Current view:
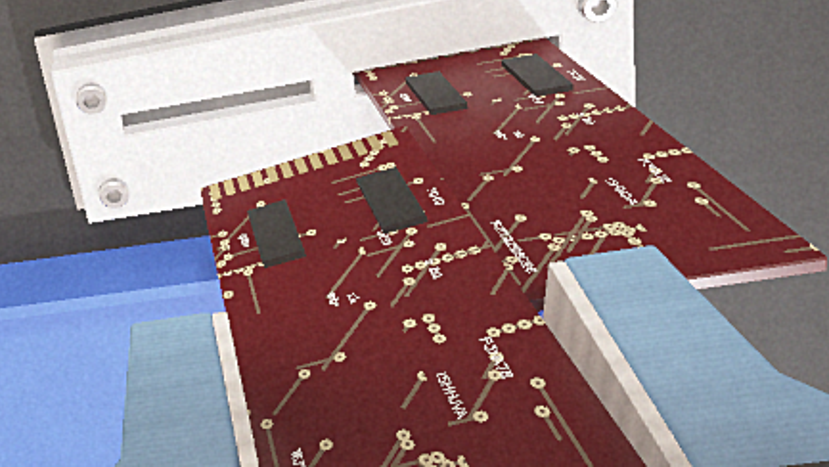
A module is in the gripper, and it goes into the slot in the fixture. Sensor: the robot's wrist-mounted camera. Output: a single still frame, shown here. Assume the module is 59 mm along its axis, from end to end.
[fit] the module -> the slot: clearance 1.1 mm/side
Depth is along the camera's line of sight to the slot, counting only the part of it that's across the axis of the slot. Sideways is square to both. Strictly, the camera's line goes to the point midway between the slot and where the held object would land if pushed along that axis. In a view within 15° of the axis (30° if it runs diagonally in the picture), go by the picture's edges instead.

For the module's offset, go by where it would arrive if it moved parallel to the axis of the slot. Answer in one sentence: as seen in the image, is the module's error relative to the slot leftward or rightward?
Its error is rightward.

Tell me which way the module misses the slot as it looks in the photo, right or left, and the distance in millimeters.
Right, 9.0 millimeters

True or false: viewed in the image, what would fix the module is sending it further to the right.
False

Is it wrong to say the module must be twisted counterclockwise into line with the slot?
Yes

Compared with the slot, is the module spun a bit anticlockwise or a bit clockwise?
anticlockwise

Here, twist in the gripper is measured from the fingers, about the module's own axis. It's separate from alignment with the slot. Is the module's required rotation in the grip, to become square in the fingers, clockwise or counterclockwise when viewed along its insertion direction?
Clockwise

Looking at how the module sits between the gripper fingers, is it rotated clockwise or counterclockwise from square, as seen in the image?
Counterclockwise

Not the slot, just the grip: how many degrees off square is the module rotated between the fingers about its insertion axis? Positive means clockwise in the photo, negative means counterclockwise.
-9°
